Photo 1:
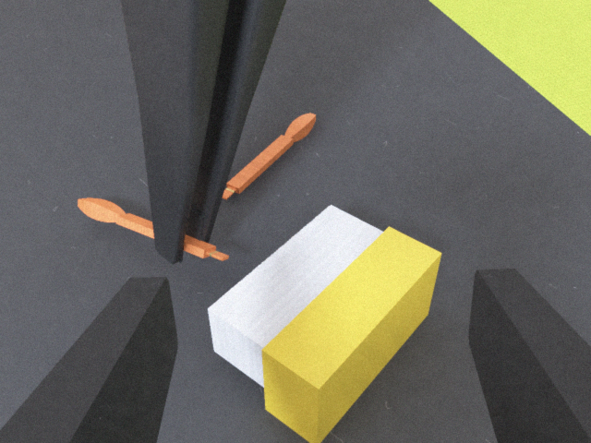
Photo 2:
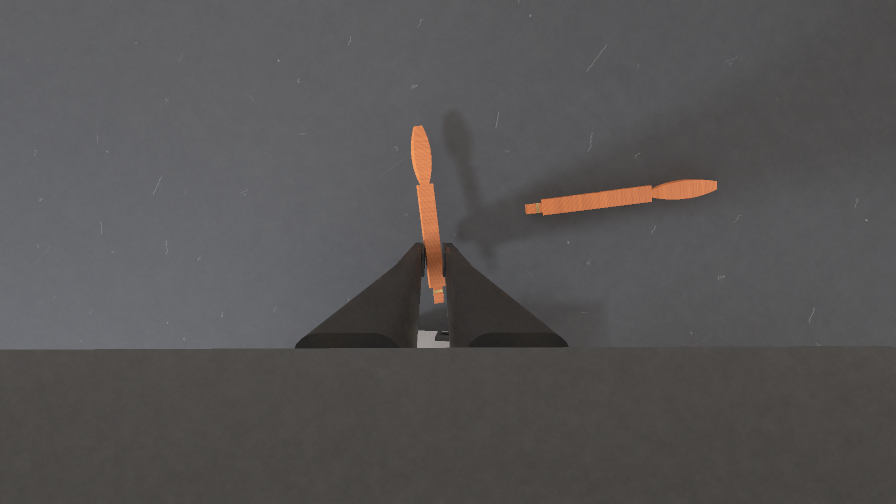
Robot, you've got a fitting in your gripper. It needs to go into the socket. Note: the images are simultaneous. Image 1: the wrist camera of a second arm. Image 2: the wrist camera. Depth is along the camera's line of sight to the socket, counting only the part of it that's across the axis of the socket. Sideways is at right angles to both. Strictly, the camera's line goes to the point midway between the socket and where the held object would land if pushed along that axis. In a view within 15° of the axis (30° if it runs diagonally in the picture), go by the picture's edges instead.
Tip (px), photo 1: (225, 258)
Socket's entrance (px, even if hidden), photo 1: (262, 280)
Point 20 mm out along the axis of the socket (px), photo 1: (221, 255)
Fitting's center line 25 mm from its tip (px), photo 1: (173, 238)
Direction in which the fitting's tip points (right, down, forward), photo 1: [0.83, 0.28, -0.48]
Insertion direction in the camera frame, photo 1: [0.77, 0.43, -0.47]
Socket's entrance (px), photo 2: (445, 333)
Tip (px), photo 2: (439, 302)
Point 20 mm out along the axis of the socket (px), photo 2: (444, 292)
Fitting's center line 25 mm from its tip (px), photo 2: (432, 247)
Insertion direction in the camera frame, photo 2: [0.03, 0.98, 0.21]
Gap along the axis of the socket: 1.6 cm
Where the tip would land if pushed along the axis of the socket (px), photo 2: (440, 336)
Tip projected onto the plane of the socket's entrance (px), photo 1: (258, 278)
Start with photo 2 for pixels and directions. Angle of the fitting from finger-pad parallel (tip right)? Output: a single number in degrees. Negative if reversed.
7
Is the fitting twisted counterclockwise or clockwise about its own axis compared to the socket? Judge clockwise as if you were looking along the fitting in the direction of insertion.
Counterclockwise
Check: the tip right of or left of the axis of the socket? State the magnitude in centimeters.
0.2 cm left
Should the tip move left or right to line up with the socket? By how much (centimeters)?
0.2 cm right
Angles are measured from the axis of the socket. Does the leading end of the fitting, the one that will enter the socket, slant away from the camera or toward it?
toward
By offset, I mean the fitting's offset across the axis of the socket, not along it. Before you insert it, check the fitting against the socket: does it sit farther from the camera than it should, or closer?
Closer
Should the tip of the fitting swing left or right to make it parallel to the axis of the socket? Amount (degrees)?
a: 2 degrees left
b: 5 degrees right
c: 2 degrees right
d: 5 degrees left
d
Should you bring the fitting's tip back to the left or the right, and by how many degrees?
The left, 5°
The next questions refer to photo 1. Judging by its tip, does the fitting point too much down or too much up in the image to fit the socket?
up
